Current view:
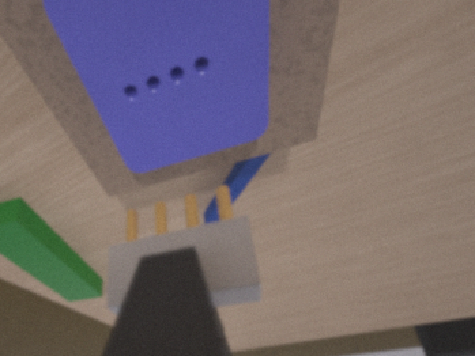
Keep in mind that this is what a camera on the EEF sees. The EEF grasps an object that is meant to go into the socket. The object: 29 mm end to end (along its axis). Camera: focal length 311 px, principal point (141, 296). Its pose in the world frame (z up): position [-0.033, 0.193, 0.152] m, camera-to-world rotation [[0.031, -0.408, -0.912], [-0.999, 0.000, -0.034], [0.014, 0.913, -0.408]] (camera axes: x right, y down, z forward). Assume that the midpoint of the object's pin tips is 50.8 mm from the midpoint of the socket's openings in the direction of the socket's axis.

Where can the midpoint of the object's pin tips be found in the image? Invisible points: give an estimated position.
(175, 202)
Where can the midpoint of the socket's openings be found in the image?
(164, 79)
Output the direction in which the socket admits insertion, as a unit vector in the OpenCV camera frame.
[-0.01, -0.91, 0.41]
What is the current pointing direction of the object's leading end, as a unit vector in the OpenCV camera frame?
[-0.01, -0.91, 0.41]
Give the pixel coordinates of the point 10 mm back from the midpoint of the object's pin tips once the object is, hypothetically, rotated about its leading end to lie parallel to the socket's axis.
(177, 234)
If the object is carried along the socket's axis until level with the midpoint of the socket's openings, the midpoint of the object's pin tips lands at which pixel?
(166, 79)
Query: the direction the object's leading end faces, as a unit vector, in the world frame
[0.00, 0.00, -1.00]
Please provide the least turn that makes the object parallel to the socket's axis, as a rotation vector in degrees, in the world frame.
[0, 0, 0]
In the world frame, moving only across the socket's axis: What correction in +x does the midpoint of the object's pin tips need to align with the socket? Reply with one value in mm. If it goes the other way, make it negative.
-0.1
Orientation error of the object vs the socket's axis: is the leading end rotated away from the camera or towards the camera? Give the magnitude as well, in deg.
0°
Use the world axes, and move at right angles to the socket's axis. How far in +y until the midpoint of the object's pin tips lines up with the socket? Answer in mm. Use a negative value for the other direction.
0.4
